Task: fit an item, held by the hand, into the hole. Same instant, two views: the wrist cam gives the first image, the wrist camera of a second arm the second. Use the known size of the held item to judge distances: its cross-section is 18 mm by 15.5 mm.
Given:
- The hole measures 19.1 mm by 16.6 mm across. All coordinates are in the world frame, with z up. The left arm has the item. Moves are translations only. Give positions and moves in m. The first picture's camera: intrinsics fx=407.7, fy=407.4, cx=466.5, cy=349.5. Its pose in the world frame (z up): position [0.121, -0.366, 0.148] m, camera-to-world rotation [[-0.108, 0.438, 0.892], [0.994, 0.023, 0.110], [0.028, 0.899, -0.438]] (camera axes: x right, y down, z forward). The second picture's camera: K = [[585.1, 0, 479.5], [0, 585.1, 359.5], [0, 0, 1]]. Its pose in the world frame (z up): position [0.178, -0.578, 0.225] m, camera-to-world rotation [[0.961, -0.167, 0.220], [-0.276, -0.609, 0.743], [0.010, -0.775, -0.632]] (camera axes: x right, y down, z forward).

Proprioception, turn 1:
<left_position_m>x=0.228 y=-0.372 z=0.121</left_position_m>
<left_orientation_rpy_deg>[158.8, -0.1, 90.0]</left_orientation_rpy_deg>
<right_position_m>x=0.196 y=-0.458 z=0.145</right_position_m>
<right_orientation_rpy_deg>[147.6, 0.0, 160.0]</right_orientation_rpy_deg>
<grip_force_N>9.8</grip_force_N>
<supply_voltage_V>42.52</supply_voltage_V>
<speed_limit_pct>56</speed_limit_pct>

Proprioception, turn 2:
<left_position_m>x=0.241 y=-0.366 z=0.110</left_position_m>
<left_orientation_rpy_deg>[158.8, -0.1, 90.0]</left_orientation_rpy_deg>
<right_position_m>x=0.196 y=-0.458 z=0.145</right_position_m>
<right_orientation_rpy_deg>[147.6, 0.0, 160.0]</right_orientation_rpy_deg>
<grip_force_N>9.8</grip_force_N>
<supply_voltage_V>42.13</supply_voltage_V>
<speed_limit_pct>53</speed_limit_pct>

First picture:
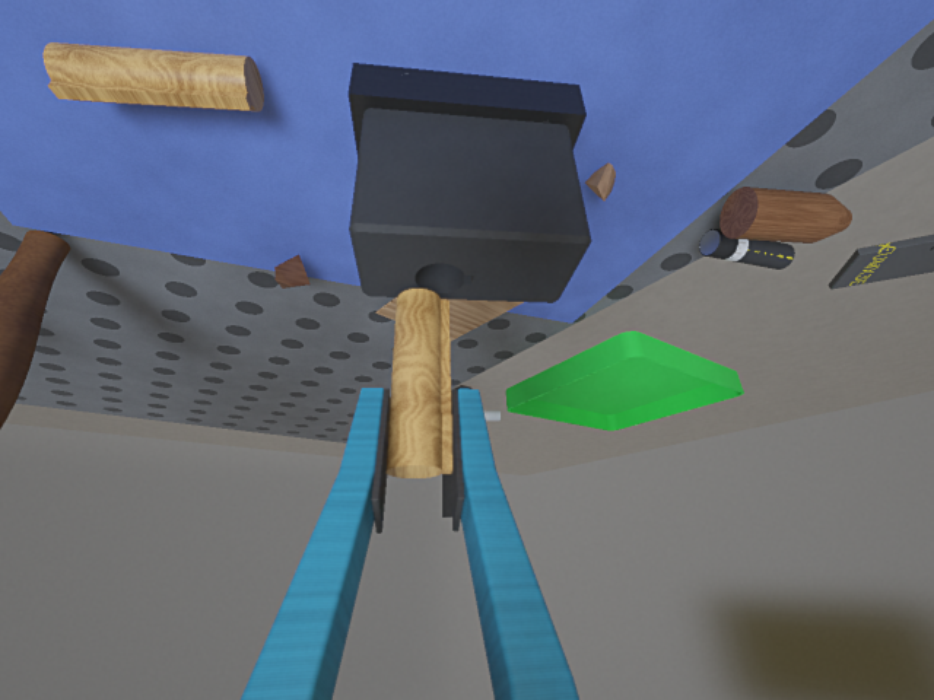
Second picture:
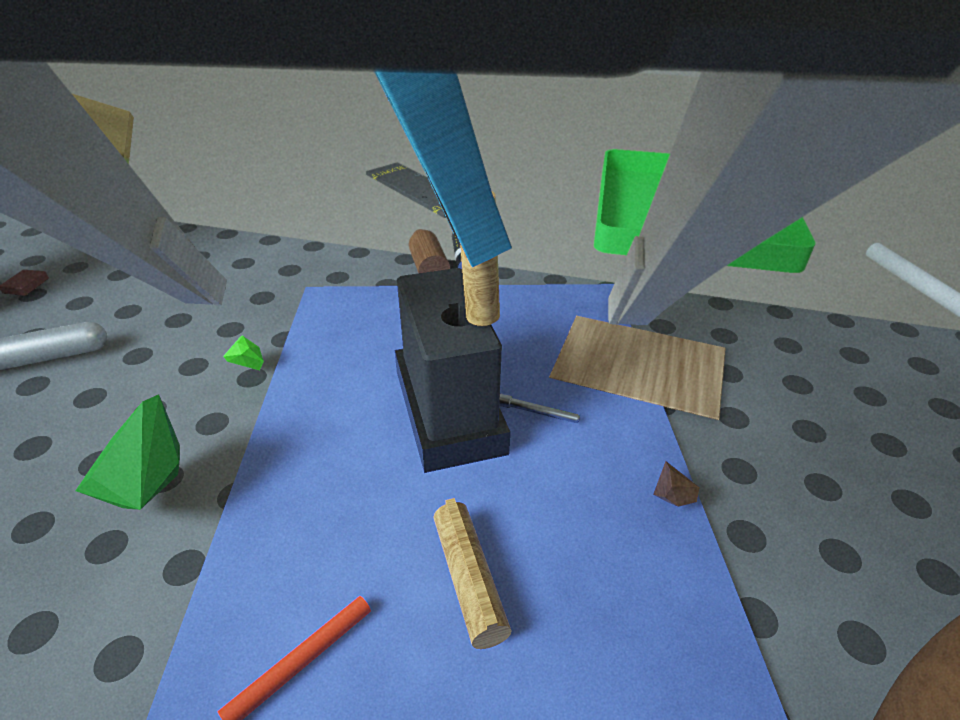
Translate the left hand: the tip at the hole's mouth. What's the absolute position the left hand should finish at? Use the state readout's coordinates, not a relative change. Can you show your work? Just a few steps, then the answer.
Now at x=0.241 y=-0.366 z=0.110
Move by x=-0.010 y=0.007 z=-0.003
x: 0.241 - 0.010 = 0.231
y: -0.366 + 0.007 = -0.359
z: 0.110 - 0.003 = 0.107
=> x=0.231 y=-0.359 z=0.107

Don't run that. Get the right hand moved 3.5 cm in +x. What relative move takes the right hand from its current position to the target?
x=0.035 y=0.000 z=0.000

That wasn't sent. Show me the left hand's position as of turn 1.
x=0.228 y=-0.372 z=0.121
